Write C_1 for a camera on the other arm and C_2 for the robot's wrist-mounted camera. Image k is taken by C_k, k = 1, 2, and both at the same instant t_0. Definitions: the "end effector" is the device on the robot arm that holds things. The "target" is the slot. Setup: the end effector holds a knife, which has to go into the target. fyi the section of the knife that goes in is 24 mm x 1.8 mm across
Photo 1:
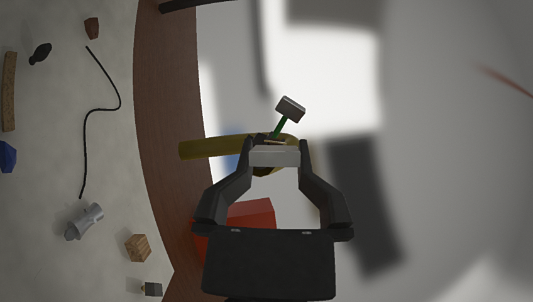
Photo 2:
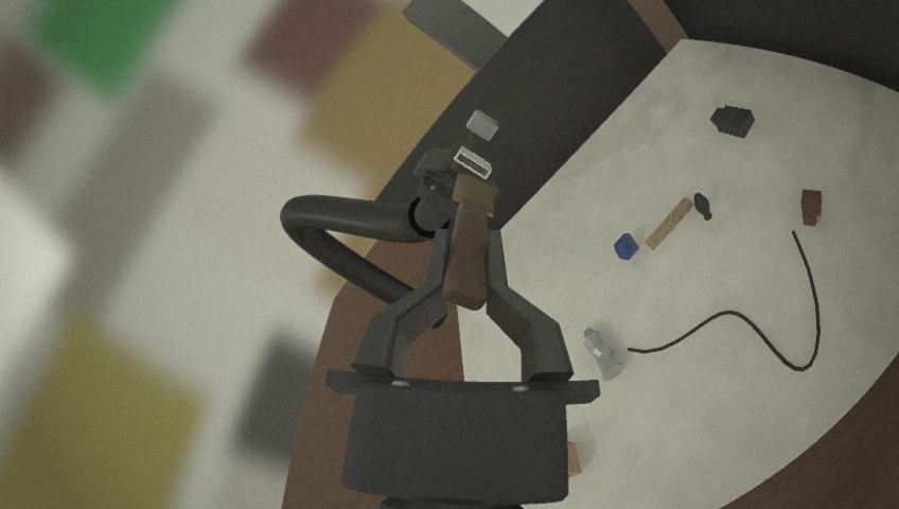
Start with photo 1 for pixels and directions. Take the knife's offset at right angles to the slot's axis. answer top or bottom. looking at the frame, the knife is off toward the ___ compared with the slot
top

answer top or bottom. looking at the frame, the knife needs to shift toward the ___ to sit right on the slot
bottom

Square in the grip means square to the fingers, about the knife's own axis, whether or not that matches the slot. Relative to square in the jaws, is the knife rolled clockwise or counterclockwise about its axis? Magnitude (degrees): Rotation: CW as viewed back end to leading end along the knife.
Clockwise, 25.0 degrees

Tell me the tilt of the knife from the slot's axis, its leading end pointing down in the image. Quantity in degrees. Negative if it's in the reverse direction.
-5.4

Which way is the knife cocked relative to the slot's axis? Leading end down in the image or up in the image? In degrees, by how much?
Up, 5.4 degrees

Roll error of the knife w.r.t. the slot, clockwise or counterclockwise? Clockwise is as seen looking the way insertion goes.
Counterclockwise

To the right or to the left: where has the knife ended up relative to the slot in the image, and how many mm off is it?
To the left, 2 mm

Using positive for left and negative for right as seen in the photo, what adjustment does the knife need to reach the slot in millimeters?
-2 mm

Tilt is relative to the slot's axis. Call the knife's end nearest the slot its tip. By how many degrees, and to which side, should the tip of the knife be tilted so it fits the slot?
2.4° to the left

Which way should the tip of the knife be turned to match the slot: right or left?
Left
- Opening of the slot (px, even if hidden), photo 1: (276, 151)
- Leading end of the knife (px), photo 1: (275, 142)
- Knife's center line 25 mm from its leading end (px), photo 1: (275, 142)
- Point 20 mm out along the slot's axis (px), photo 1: (276, 147)
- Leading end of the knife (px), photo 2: (475, 178)
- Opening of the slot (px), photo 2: (472, 165)
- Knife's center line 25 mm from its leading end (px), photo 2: (474, 192)
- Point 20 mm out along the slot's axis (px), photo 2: (472, 169)
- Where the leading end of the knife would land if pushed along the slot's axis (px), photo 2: (476, 165)
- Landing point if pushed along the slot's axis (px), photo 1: (273, 149)
